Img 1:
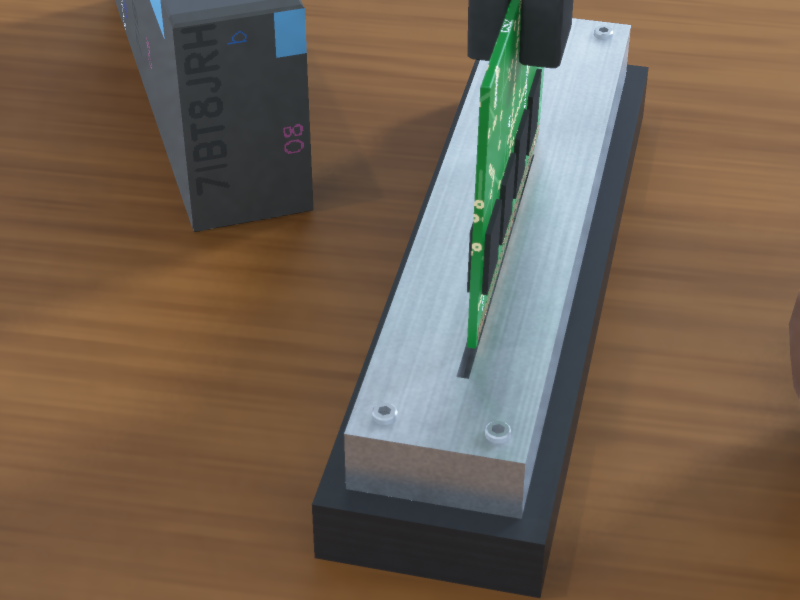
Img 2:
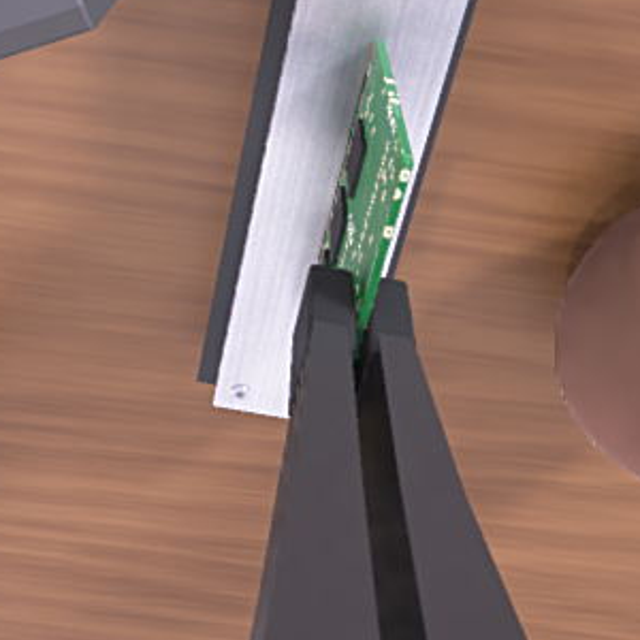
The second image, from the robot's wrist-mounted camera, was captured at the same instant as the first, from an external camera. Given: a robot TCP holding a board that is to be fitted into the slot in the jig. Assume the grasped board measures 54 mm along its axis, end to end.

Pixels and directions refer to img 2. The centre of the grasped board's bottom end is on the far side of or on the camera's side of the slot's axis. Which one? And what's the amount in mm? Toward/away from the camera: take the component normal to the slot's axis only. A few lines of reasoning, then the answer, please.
Img 2: leading end at x=339, y=197, slot at x=331, y=227
Img 1: leading end at x=505, y=232, slot at x=498, y=256
Let g be the gap along the axis, d the offset away from img 2's camera, and s the offset to the right in img 2
s ≈ 1.8 mm
In img 2 it looks -6.0 mm out along the axis: 0.48 g + 0.88 d - 0.01 s = -6.0
In img 1 it looks 4.6 mm out along the axis: 0.78 g - 0.62 d + 0.06 s = 4.6
Solving: g = 0.2 mm, d = -6.9 mm
Final answer: 6.9 mm to the camera's side

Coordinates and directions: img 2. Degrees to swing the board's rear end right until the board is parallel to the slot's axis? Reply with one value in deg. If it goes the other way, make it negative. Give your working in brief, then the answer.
Leading end at x=339, y=197
20 mm back along its center line: x=342, y=247
If it were straight, that would be at x=341, y=246
The difference has a component of 1.4 px right
At about 5.48 px/mm, that's 1.4 / 5.48 = 0.3 mm
Its rear end leans asin(0.3 / 20) = 1° that way, so its leading end points left
Final answer: -1
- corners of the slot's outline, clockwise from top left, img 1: x=523, y=155, x=533, y=156, x=469, y=376, x=457, y=374
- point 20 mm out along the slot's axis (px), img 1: x=502, y=168
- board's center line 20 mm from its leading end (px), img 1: x=511, y=145
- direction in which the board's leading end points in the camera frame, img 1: [-0.01, 0.76, 0.65]
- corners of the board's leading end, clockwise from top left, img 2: x=374, y=45, x=382, y=46, x=309, y=326, x=302, y=325
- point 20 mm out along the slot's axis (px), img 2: x=332, y=278
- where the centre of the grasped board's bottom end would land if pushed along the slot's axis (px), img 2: x=339, y=196
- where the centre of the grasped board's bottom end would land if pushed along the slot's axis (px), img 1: x=505, y=233

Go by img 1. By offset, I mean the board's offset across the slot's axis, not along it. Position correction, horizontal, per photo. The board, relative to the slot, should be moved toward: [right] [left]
Left

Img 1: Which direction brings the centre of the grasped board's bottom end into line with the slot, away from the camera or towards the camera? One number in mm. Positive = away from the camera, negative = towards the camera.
-7.1

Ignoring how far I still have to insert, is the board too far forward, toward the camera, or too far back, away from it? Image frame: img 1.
It's too far back.
